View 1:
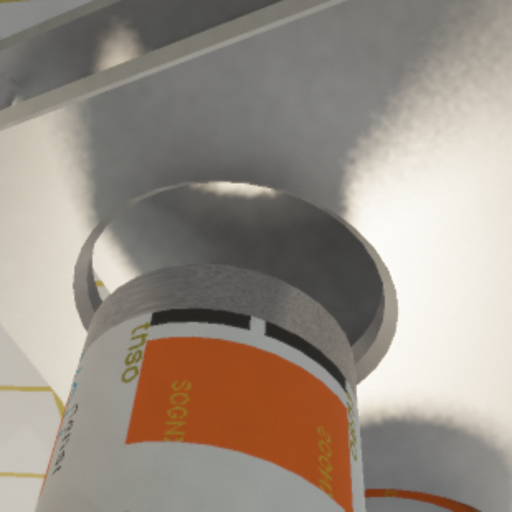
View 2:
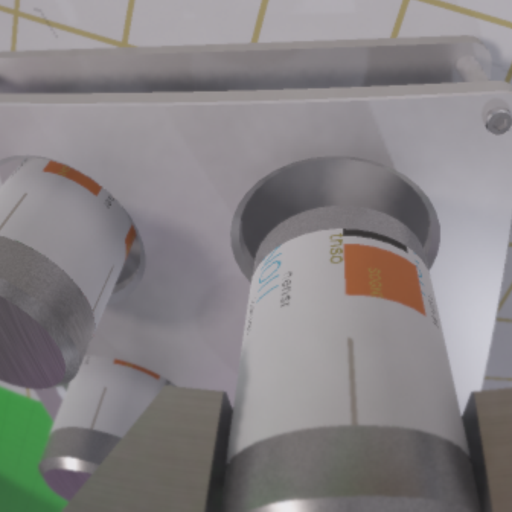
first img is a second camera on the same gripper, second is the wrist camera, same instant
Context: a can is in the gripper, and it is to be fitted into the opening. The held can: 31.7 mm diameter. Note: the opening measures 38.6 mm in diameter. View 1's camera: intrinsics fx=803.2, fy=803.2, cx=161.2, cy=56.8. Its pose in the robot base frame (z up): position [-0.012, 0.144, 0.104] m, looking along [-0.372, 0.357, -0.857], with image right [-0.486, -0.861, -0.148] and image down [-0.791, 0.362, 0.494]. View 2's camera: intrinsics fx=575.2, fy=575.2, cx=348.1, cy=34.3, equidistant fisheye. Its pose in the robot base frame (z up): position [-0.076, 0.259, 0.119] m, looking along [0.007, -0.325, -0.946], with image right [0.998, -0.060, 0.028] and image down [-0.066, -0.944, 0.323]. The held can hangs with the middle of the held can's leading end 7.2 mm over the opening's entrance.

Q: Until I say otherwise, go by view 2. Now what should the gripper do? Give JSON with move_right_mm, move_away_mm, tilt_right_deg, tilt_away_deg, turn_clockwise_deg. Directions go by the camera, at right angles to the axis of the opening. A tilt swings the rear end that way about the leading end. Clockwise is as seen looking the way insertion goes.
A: {"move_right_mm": -0.9, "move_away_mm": 0.6, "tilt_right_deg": 0, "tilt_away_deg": 0, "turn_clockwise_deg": 0}

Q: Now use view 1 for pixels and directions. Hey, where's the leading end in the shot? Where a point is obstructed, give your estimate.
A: (219, 350)

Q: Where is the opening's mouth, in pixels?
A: (230, 308)

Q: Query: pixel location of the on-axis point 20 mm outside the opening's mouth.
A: (217, 451)

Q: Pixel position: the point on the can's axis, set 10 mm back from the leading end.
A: (211, 423)

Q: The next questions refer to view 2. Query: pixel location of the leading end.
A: (340, 266)

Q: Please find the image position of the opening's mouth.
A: (335, 245)

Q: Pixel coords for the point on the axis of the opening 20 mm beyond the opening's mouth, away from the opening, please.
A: (336, 318)

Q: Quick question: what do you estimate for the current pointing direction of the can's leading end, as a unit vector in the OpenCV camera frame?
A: [-0.03, -0.32, 0.95]

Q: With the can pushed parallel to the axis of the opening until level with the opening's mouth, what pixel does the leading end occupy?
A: (339, 242)

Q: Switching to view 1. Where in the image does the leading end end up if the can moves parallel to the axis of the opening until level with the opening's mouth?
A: (224, 305)
